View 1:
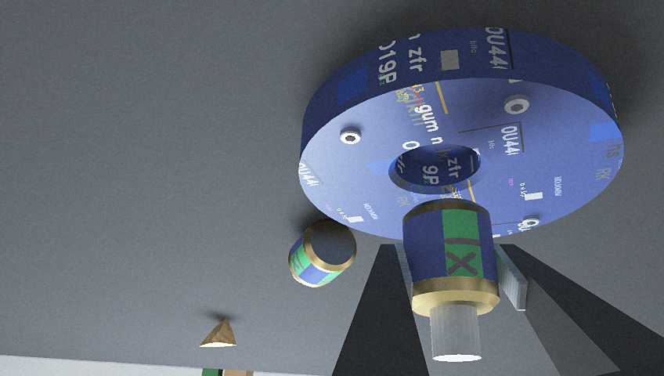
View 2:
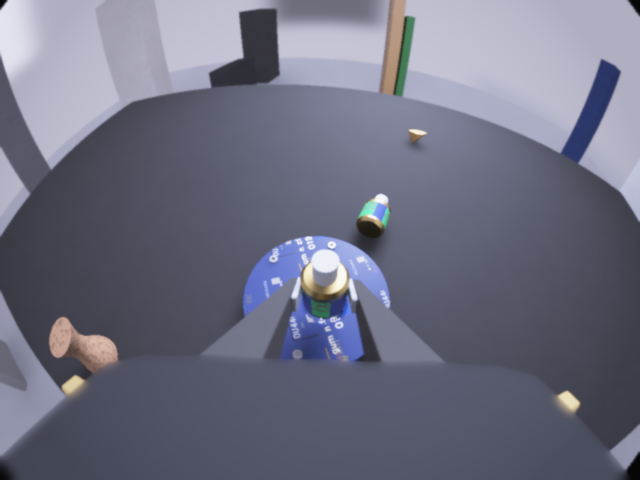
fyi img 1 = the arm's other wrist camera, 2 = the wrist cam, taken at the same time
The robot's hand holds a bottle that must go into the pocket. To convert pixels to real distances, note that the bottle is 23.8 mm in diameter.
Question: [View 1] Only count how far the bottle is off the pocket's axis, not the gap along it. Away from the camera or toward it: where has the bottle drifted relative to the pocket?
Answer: Toward it
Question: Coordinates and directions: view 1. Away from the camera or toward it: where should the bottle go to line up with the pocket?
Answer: Away from it
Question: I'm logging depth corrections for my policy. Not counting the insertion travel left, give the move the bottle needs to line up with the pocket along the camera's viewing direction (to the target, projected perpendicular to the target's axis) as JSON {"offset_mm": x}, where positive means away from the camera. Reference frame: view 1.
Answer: {"offset_mm": 4.4}
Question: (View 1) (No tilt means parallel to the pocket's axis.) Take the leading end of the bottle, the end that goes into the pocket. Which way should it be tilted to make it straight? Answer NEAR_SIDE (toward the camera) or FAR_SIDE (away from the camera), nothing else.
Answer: FAR_SIDE
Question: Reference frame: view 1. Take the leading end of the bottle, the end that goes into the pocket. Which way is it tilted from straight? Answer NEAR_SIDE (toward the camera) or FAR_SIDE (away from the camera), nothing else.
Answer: NEAR_SIDE
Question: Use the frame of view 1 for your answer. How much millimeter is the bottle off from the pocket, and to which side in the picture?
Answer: 1.3 mm to the right
